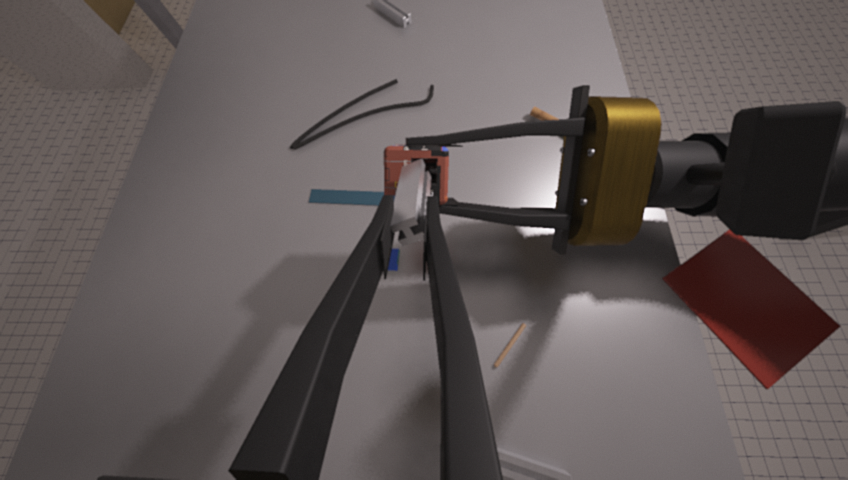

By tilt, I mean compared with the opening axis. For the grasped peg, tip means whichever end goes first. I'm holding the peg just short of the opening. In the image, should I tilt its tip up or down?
Down

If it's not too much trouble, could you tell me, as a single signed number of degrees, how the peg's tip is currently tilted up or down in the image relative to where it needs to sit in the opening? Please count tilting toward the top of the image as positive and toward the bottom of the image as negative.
+20°

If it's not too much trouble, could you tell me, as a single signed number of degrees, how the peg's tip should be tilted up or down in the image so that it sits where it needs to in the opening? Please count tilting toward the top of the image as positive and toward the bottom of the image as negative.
-20°

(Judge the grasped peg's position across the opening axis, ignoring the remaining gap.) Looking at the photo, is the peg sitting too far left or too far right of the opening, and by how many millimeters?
Too far left, 4.9 mm

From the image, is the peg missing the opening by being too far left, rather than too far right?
Yes

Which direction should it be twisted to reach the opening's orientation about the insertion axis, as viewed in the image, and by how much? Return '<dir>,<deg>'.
clockwise,25

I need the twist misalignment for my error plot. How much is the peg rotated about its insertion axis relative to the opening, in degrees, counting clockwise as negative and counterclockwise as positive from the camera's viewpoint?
25°

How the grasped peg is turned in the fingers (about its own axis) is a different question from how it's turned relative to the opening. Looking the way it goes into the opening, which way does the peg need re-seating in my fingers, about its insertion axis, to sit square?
Clockwise

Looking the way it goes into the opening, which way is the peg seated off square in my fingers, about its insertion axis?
Counterclockwise
